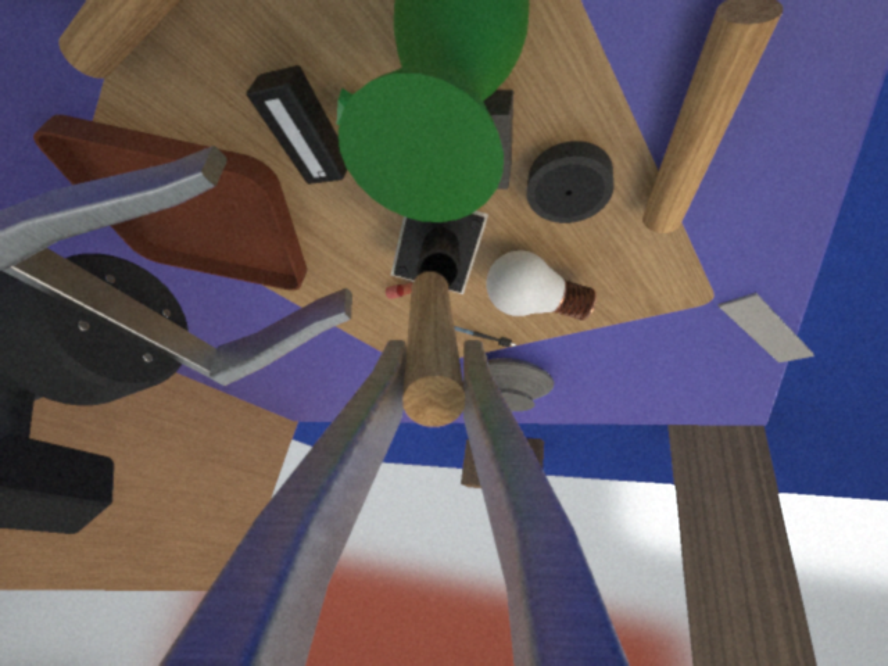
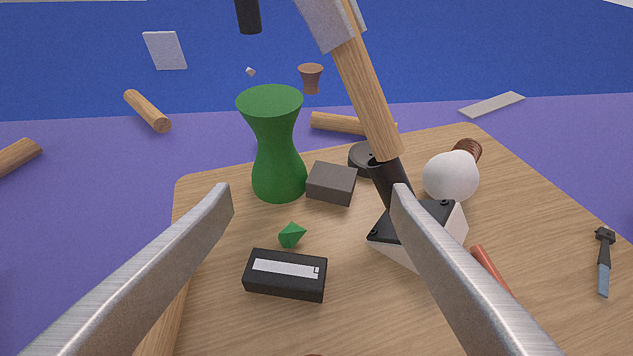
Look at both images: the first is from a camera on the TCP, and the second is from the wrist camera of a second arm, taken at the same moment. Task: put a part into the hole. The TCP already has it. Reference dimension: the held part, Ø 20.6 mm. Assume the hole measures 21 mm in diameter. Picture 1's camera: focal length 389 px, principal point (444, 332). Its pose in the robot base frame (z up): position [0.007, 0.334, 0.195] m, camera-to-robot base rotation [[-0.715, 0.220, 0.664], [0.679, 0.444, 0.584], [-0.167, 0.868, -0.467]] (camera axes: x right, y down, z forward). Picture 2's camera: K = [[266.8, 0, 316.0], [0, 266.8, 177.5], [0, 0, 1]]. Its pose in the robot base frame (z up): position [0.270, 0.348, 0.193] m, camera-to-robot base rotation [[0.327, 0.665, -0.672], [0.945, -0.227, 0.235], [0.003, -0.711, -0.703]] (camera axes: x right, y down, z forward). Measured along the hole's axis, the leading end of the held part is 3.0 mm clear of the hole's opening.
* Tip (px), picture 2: (390, 154)
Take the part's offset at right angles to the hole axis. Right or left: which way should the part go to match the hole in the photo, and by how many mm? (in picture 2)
Left, 7.2 mm
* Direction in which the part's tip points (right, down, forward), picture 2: [0.44, 0.86, 0.28]
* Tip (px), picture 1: (429, 289)
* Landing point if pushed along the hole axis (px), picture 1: (430, 287)
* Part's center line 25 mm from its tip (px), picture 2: (377, 122)
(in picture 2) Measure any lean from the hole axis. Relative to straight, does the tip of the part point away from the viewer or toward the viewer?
toward
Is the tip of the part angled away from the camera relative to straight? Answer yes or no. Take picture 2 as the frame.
no
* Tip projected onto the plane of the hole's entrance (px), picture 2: (391, 158)
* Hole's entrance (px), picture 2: (380, 158)
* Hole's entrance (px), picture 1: (438, 271)
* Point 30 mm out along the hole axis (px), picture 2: (364, 122)
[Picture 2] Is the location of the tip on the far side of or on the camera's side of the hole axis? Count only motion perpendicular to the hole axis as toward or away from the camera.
Camera's side
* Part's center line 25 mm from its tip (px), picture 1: (430, 307)
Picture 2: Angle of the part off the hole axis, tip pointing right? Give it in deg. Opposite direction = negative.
-1.4
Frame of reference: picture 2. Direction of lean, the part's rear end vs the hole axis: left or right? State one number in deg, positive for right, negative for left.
1.4
